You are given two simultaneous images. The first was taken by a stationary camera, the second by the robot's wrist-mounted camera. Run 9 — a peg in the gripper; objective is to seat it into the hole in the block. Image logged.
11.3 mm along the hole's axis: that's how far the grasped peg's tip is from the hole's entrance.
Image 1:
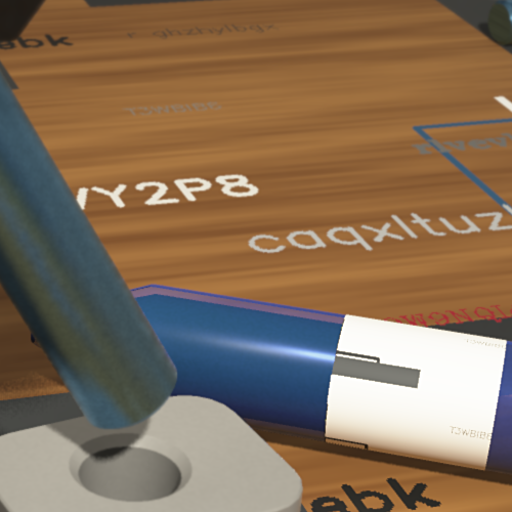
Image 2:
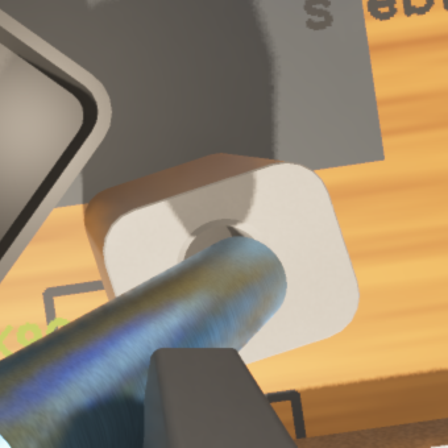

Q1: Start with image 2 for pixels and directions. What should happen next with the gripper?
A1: Swing the peg's back end 29° right, pivoting on its leading end. Then guide it straight in.
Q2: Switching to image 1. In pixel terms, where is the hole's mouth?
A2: (130, 466)
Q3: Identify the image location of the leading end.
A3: (134, 398)
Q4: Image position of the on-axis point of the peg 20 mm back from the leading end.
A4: (69, 292)
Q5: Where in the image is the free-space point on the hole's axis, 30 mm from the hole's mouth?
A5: (141, 280)
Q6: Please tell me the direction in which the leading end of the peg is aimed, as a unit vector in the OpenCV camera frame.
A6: [0.44, 0.73, 0.52]
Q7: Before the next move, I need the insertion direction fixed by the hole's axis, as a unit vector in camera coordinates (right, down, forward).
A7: [-0.04, 0.88, 0.48]
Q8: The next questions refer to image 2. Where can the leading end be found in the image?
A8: (243, 279)
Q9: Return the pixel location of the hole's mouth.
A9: (226, 268)
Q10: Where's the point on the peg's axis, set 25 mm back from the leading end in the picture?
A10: (196, 314)
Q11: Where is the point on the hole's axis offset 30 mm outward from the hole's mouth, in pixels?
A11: (279, 305)
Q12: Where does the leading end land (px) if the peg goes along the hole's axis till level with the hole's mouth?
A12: (226, 267)
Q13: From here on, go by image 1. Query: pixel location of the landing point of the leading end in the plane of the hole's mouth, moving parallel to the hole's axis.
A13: (130, 465)
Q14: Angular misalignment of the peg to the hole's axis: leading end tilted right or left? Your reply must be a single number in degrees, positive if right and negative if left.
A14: 28
